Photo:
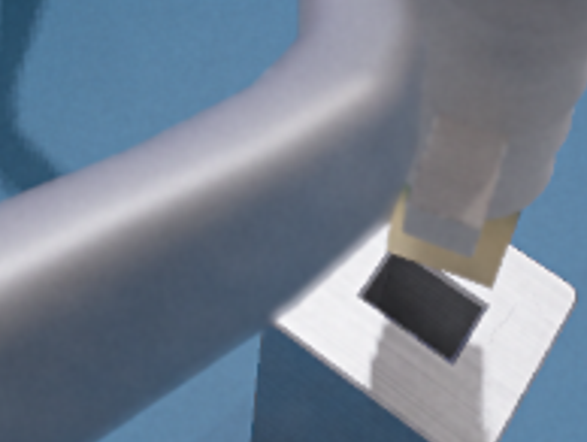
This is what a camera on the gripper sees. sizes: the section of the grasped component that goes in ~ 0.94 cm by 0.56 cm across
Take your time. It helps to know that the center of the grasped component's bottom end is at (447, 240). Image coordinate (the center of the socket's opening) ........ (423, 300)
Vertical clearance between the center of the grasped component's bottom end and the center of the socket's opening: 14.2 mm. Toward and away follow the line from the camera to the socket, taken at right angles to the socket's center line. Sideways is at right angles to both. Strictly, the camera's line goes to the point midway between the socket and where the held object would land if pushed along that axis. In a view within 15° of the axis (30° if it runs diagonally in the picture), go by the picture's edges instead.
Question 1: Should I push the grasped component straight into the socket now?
No. Swing the grasped component's top 2° right and 3° to the far side, pivoting on its tip. Twist it 14° clockwise, as seen from its top. Then guide it straight in.
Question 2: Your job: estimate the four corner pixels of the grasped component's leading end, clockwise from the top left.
(407, 194), (506, 230), (489, 289), (387, 251)
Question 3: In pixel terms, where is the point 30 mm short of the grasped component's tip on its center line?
(492, 69)
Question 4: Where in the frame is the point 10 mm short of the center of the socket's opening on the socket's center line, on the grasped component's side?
(438, 259)
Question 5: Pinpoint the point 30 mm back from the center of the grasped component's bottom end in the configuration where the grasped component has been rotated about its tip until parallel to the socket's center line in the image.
(516, 59)
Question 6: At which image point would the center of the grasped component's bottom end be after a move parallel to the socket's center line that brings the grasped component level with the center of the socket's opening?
(424, 301)
